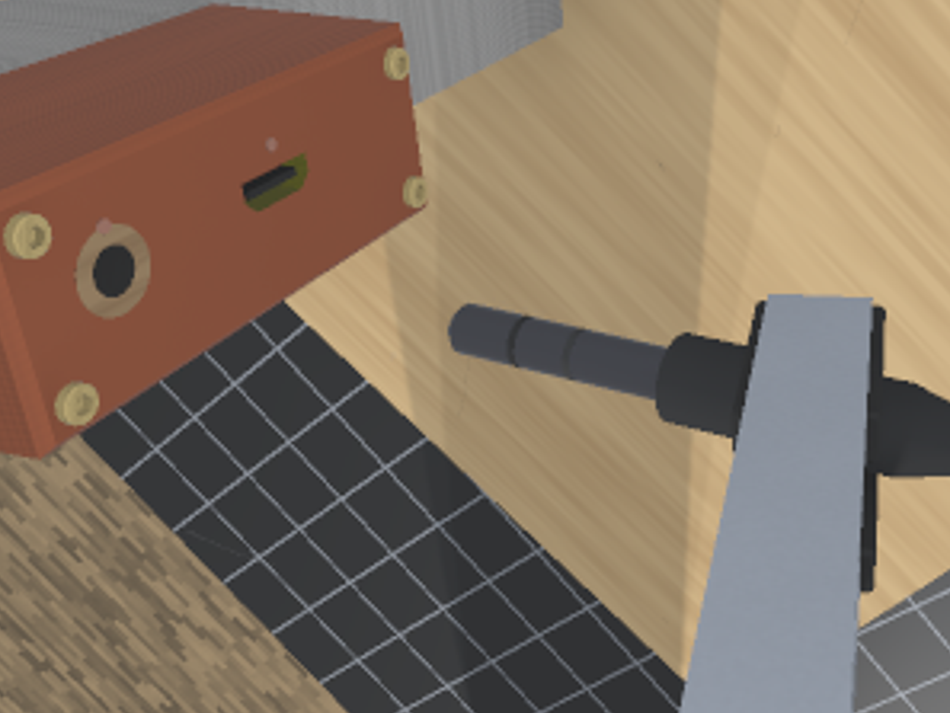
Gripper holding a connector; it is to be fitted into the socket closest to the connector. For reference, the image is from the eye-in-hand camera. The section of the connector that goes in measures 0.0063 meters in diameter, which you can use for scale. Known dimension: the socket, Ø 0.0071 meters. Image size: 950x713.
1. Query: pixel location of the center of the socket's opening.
(114, 271)
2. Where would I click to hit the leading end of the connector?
(459, 326)
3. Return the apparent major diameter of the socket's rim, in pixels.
54
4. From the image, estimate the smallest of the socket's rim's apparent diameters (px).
42
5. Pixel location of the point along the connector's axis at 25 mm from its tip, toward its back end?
(639, 368)
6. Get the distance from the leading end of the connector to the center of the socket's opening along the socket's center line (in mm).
50.6
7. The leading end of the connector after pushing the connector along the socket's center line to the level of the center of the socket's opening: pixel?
(110, 272)
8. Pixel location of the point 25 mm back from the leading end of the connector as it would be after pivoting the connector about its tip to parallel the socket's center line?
(650, 356)
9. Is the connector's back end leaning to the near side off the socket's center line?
yes
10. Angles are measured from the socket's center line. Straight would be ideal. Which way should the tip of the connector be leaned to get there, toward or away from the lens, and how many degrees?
Toward the lens, 5°
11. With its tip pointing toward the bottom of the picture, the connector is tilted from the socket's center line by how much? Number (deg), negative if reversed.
-4
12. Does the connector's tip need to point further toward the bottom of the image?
Yes
